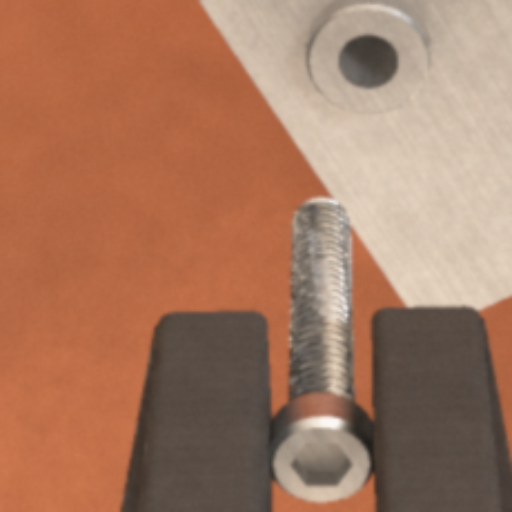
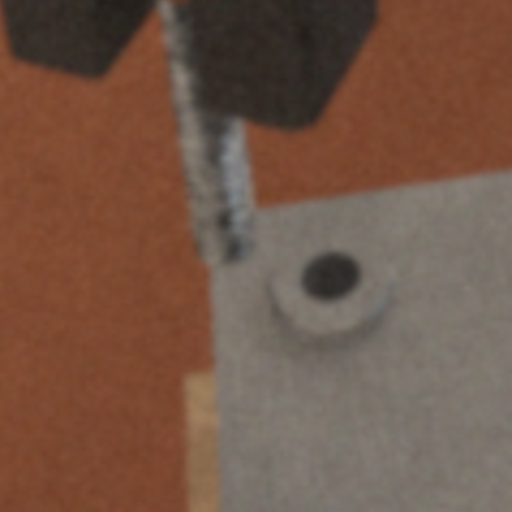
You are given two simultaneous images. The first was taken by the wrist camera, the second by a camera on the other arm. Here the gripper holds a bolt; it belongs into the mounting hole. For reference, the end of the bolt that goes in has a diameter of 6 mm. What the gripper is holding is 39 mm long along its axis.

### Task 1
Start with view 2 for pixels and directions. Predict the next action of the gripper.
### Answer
Shift the bolt 9.5 mm right and 6.2 mm away from the camera. Then guide it straight in.
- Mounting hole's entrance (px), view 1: (368, 61)
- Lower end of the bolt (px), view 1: (321, 220)
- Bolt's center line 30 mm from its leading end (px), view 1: (321, 402)
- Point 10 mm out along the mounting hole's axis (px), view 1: (367, 109)
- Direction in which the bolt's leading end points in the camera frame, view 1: [-0.02, -0.54, 0.84]
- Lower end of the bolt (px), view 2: (226, 244)
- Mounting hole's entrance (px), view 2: (330, 276)
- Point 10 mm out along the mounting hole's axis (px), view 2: (321, 207)
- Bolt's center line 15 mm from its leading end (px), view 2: (210, 130)
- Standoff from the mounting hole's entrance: 14.2 mm
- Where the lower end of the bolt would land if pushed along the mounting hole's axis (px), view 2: (243, 345)
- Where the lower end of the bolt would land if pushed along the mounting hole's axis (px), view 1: (324, 148)

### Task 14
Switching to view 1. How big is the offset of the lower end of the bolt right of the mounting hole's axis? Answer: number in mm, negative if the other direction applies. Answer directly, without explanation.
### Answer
-4.3

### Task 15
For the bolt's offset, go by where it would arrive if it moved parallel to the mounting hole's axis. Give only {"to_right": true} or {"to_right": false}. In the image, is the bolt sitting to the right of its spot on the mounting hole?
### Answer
{"to_right": false}
